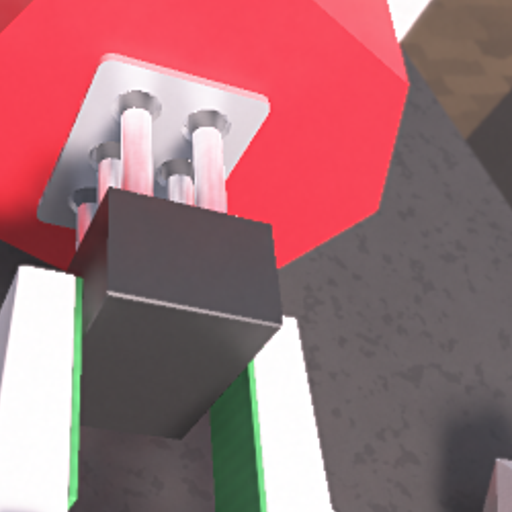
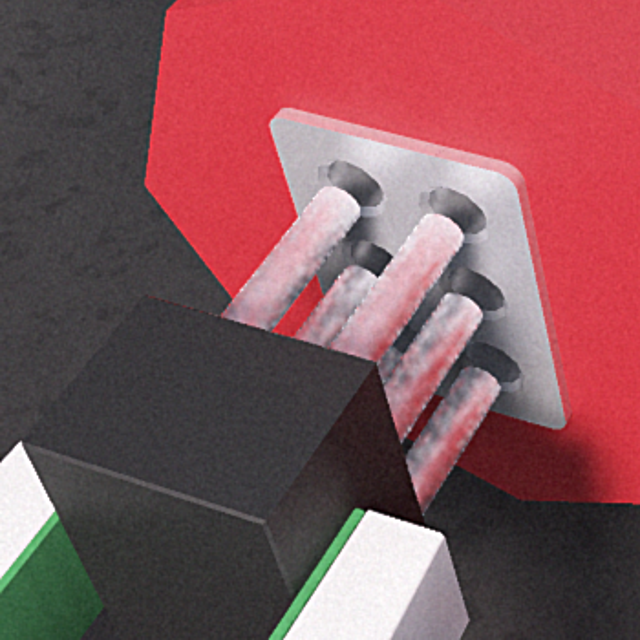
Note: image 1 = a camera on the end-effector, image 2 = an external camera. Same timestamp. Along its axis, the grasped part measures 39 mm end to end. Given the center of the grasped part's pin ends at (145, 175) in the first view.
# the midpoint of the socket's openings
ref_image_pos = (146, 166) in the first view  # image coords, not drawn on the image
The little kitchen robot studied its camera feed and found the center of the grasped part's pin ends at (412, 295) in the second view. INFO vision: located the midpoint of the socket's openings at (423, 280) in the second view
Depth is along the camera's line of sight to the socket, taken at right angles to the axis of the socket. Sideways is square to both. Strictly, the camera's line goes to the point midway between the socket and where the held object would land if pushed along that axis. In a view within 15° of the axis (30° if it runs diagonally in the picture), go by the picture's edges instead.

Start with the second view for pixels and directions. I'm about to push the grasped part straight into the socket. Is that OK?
Yes. It's lined up and straight, so push it straight in.
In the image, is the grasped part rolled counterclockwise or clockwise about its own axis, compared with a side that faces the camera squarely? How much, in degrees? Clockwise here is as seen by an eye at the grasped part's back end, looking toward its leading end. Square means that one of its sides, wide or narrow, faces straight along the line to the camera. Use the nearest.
Counterclockwise, 32°
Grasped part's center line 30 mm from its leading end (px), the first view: (148, 325)
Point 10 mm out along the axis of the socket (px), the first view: (147, 212)
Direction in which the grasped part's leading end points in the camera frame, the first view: [-0.04, -0.83, 0.55]
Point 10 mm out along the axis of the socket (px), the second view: (374, 350)
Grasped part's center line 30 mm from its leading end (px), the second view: (249, 526)
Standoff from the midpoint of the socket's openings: 2.2 mm
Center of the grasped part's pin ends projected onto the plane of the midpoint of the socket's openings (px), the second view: (422, 280)
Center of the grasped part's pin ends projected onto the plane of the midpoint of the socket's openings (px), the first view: (145, 166)
